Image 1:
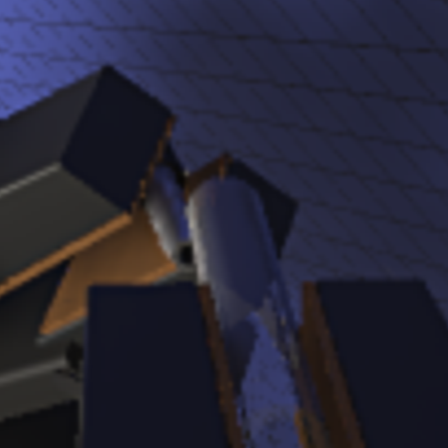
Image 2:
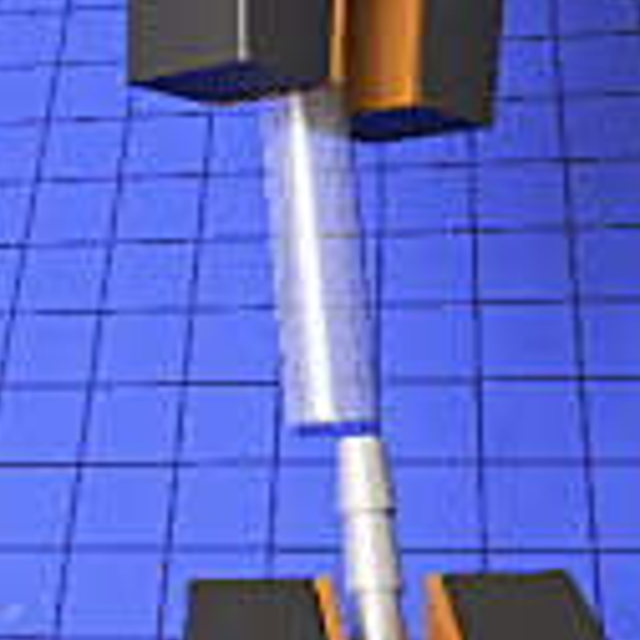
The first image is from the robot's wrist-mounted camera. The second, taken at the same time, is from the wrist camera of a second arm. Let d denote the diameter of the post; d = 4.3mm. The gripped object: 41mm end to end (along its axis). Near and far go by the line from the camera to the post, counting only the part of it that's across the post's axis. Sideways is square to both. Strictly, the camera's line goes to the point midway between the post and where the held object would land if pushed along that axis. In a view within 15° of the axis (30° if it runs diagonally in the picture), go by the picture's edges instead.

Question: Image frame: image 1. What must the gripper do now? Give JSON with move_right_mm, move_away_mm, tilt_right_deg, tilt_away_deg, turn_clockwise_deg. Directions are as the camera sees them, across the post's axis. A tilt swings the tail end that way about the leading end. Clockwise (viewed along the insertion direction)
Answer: {"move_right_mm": -5.0, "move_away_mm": 3.6, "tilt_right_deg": 6, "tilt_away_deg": -3, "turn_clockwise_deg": 0}
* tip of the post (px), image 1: (189, 255)
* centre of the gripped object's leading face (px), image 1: (224, 210)
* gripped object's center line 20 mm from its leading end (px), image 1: (248, 310)
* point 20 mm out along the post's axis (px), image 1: (227, 338)
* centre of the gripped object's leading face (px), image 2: (334, 429)
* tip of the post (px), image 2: (359, 442)
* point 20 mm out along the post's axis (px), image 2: (333, 187)
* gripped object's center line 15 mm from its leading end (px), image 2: (317, 237)
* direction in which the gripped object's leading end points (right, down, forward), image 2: [0.03, 0.93, -0.36]
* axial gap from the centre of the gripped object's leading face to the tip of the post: 3 mm
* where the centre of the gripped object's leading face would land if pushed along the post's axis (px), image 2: (337, 465)
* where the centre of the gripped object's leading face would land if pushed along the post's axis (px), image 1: (219, 201)
